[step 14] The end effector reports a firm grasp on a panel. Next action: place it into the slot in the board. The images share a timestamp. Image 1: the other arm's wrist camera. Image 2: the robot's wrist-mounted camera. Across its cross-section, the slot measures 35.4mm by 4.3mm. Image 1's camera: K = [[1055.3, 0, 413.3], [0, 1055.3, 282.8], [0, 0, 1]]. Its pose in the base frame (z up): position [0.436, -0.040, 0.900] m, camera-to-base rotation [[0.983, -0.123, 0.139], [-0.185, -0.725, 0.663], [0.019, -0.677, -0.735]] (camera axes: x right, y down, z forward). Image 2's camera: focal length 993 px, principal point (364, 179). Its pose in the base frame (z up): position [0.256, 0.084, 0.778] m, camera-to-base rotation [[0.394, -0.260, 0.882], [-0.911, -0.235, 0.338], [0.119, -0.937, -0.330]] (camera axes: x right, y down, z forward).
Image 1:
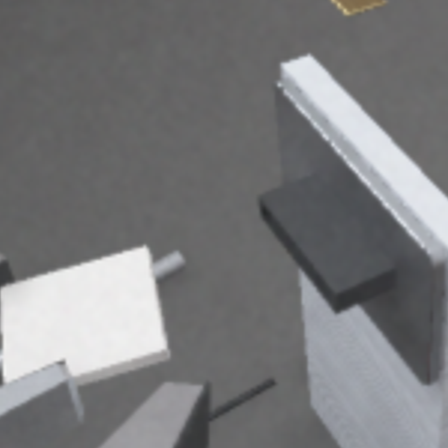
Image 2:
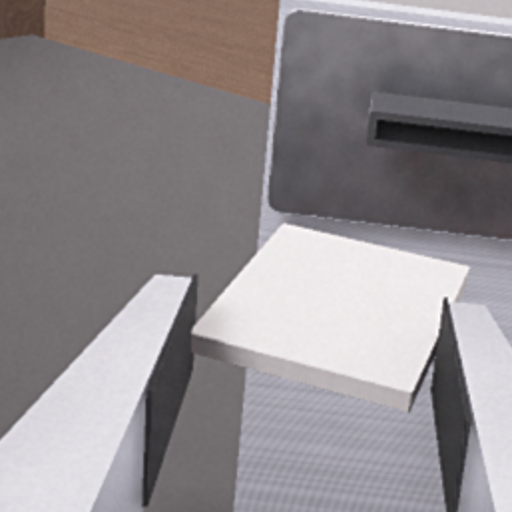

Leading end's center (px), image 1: (157, 300)
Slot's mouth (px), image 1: (295, 253)
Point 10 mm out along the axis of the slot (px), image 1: (257, 269)
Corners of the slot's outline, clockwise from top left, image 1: (260, 202), (332, 294), (333, 307), (262, 215)
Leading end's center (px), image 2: (373, 253)
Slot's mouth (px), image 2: (462, 139)
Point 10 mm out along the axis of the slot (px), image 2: (465, 154)
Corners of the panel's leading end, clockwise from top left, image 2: (283, 223), (469, 266), (466, 285), (282, 241)
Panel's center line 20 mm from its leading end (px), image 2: (336, 310)
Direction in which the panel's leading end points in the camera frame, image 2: [0.31, -0.40, 0.86]
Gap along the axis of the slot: 30.5 mm
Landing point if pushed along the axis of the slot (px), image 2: (376, 195)
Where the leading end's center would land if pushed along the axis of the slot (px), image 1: (269, 253)
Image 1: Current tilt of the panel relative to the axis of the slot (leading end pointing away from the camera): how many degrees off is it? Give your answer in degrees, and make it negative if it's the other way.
-16
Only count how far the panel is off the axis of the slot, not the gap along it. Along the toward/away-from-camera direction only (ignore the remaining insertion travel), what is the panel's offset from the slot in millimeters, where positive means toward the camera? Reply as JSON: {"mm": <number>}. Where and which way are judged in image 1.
{"mm": -21.2}
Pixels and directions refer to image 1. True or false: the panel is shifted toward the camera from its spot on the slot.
False
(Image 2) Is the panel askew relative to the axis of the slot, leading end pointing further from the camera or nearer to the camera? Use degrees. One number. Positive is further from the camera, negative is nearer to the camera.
-4
